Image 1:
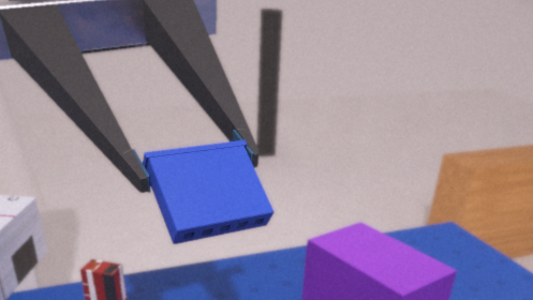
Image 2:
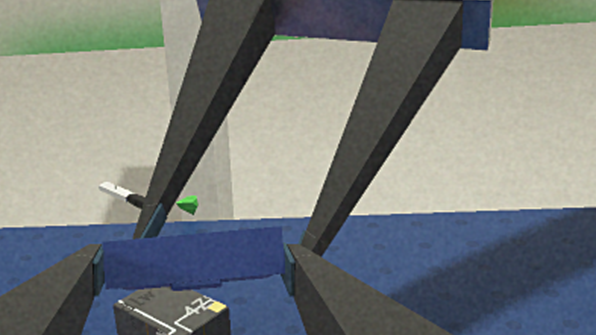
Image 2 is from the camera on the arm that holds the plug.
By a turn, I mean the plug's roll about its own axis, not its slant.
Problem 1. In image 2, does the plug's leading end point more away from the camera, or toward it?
away
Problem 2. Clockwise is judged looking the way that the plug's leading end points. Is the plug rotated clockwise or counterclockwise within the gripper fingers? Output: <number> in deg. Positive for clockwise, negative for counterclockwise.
-5
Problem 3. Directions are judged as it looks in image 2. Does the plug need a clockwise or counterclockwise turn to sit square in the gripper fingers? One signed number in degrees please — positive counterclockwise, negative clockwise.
-5
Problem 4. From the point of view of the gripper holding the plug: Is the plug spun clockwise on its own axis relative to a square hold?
no
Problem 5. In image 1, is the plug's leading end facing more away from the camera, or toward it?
toward
